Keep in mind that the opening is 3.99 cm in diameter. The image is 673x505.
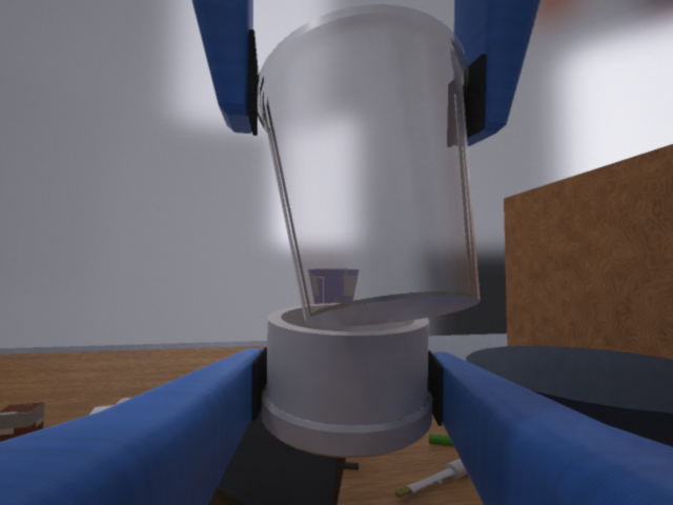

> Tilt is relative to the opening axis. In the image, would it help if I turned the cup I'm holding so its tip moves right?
No

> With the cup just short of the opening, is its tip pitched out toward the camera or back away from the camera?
Out toward the camera

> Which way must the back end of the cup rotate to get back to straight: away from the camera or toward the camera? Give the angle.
Toward the camera, 19°

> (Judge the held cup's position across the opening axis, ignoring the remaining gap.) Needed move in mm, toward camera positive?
-37.0 mm

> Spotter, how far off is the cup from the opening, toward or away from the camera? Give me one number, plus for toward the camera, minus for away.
+37.0 mm

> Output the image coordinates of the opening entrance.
x=347, y=315

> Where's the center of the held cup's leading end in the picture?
x=390, y=314

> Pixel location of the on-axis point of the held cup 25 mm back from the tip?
x=374, y=200

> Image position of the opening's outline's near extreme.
x=343, y=331

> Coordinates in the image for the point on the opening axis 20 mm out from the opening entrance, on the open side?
x=348, y=249

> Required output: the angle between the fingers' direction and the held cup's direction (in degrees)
20

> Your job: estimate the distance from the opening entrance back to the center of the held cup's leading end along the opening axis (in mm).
7.9

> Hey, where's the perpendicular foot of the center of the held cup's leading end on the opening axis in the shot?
x=348, y=289

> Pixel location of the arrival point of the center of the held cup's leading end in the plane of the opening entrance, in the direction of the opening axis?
x=389, y=353

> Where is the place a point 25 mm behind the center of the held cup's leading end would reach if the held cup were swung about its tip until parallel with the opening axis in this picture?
x=392, y=188
